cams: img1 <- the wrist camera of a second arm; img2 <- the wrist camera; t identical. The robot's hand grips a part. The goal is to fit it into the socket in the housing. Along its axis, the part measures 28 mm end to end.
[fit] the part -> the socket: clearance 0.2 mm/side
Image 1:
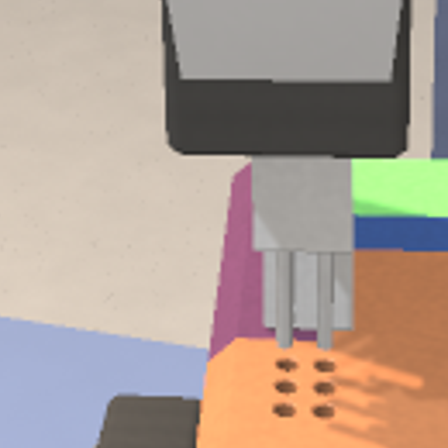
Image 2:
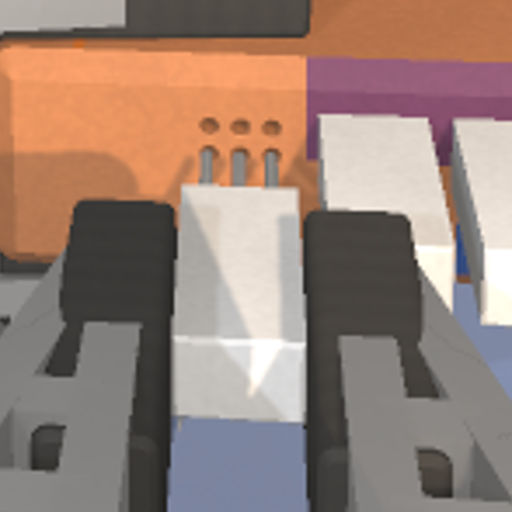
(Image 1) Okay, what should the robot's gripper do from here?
It's lined up and straight, so guide it straight in.
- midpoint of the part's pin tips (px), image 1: (305, 323)
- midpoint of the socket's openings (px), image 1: (306, 386)
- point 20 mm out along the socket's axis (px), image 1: (304, 115)
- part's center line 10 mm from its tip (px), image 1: (304, 187)
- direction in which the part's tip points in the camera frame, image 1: [0.05, 0.93, 0.36]
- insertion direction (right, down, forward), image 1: [0.05, 0.93, 0.37]
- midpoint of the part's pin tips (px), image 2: (238, 171)
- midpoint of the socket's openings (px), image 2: (240, 142)
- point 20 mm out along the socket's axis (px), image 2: (239, 272)
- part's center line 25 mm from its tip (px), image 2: (238, 353)
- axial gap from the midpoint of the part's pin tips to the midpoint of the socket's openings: 0.005 m
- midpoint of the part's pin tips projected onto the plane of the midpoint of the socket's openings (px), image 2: (238, 142)
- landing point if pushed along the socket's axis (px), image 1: (306, 387)
